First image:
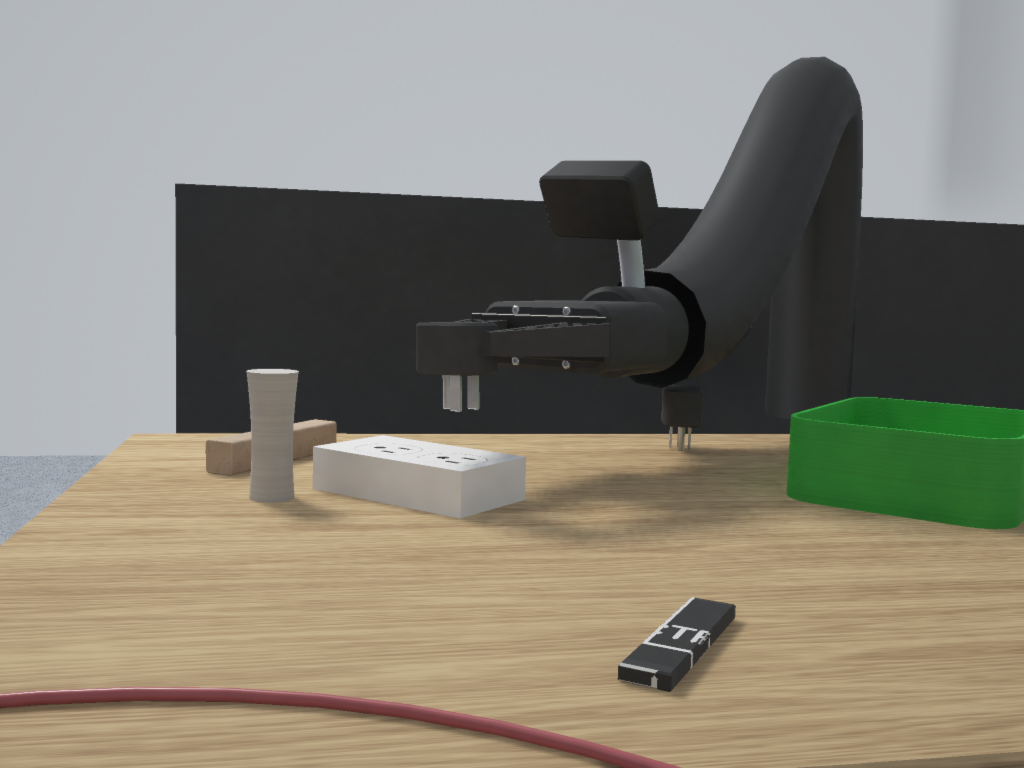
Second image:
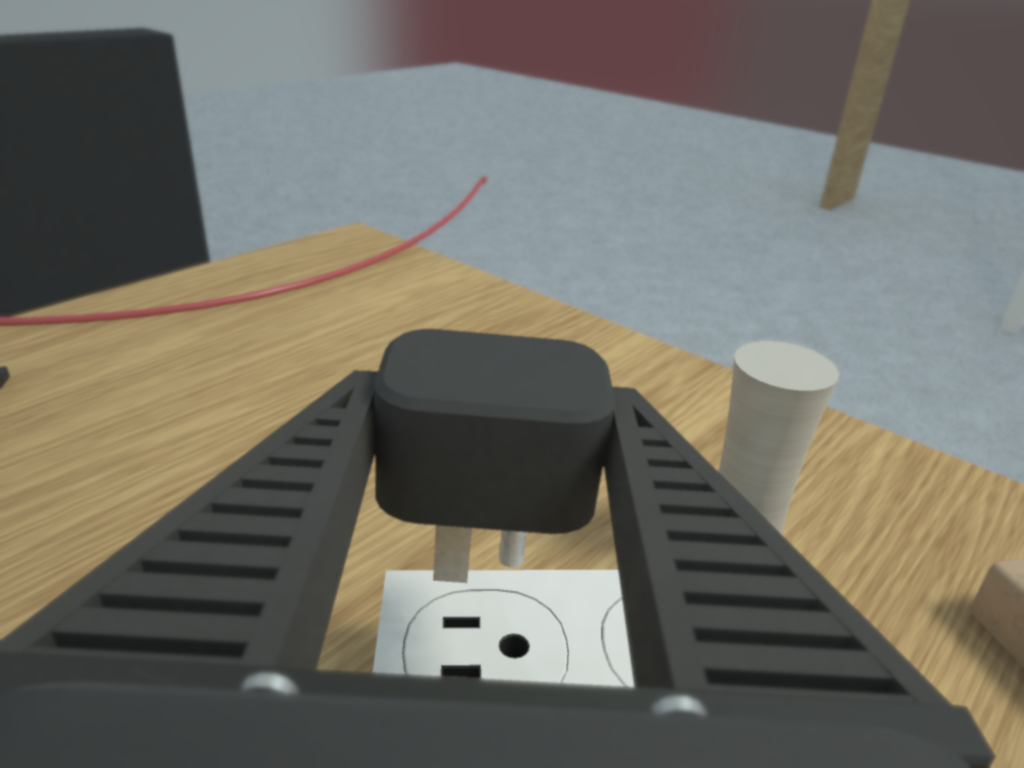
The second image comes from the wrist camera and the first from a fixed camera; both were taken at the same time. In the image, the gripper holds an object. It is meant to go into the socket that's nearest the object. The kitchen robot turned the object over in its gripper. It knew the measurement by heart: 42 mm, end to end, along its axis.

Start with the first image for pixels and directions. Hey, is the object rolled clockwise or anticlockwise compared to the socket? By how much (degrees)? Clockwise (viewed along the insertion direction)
4 deg clockwise
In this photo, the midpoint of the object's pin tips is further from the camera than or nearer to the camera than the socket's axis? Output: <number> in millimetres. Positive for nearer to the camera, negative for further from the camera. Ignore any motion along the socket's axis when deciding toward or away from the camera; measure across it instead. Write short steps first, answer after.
The first image: bottom at (456,409), socket at (452,459)
The second image: bottom at (479,558), socket at (486,645)
Let g be the gap along the axis, d the offset away from the first image's camera, and s the offset to the right in the first image
s ≈ 1.6 mm
In the first image it looks 24.1 mm out along the axis: 0.98 g + 0.18 d = 24.1
In the second image it looks 15.8 mm out along the axis: 0.65 g - 0.57 d - 0.5 s = 15.8
Solving: g = 24.8 mm, d = -0.9 mm
Final answer: 0.9
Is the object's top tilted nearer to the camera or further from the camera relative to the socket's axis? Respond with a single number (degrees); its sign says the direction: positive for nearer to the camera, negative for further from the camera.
-2
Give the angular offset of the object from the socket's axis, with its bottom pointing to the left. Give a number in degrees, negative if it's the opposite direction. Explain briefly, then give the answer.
Bottom at (456,409)
30 mm back along its center line: (456,347)
If it were straight, that would be at (458,347)
The difference has a component of 2.0 px to the left
At about 2.07 px/mm, that's 2.0 / 2.07 = 1.0 mm
Its top leans asin(1.0 / 30) = 2° that way, so its bottom points to the right
Final answer: -2
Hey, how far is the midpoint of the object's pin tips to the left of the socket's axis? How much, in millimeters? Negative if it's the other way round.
-1.6
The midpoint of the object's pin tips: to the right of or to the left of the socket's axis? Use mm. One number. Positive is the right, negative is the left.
1.6
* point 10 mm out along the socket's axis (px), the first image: (452,438)
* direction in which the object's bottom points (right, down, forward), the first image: [0.00, 1.00, 0.08]
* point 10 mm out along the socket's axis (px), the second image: (487,611)
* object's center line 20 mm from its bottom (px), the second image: (487,474)
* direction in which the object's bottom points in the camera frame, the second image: [-0.09, 0.86, 0.51]
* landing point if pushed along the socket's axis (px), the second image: (476,646)
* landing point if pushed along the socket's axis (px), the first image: (455,459)
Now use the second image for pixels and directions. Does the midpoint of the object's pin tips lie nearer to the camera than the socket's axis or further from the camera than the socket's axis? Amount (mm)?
0.2 mm nearer
